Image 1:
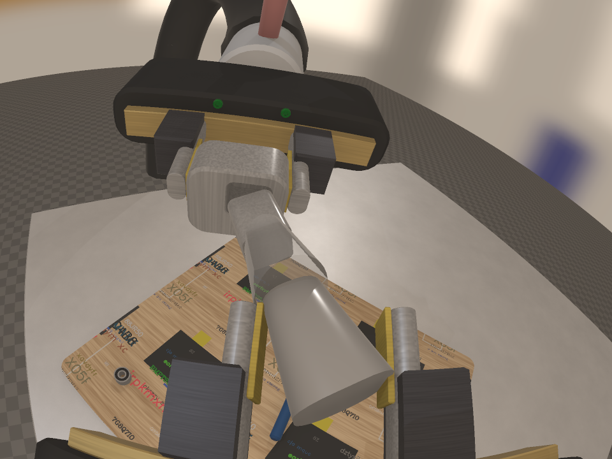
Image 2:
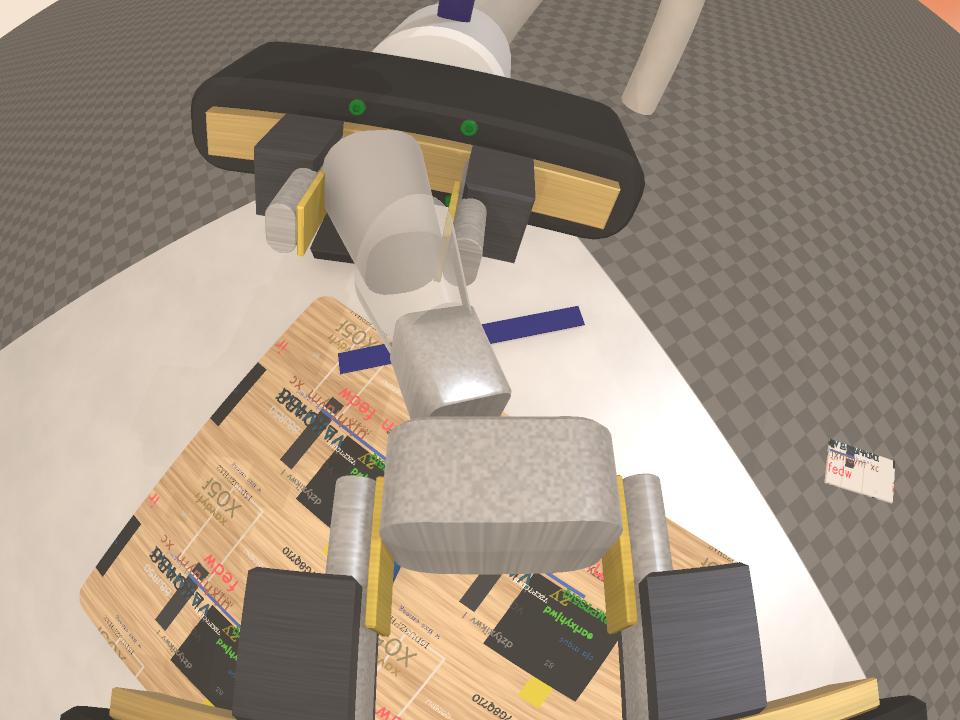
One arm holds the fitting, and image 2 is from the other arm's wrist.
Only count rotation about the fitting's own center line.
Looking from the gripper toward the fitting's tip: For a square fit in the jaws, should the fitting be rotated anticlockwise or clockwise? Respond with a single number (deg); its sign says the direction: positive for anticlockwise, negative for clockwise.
-2

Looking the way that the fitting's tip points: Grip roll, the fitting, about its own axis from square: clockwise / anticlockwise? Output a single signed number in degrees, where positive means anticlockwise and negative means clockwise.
+2
